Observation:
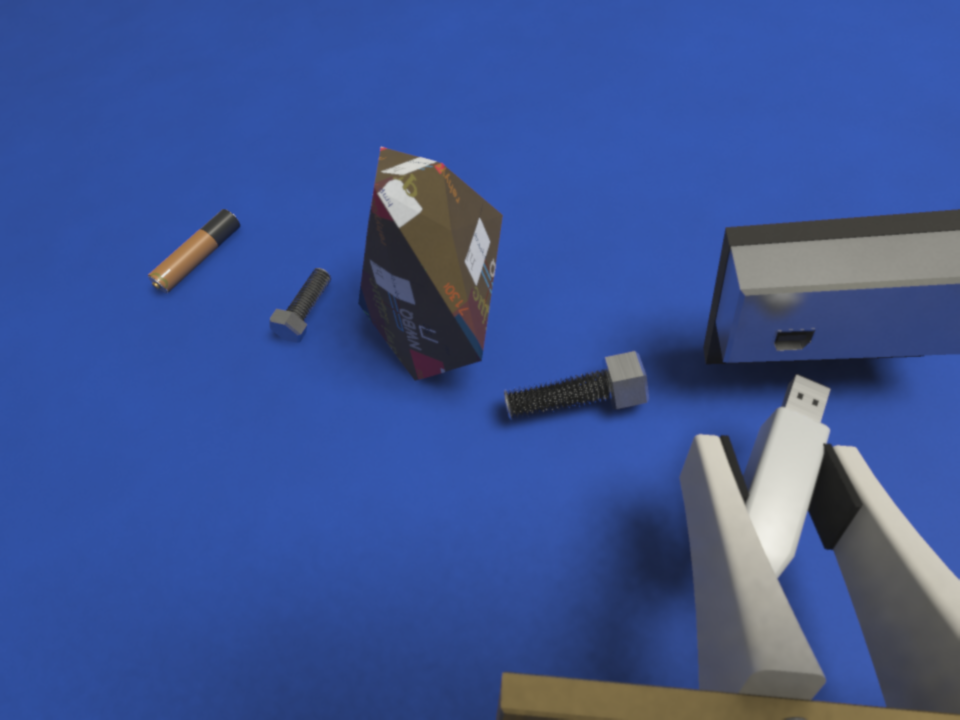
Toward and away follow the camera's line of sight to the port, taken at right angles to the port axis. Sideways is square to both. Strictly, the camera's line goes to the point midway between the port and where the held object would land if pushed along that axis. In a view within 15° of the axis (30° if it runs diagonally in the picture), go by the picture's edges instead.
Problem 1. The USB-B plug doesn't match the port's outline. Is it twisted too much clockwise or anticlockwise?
clockwise
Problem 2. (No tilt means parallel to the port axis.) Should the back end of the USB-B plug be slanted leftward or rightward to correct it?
It should be slanted rightward.
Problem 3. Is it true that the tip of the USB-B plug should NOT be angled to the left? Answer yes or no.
no
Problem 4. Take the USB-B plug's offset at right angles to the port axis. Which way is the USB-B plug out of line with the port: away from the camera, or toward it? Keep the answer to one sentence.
It is out of line away from the camera.
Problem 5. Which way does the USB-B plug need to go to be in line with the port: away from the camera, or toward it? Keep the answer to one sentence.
It needs to go toward the camera.
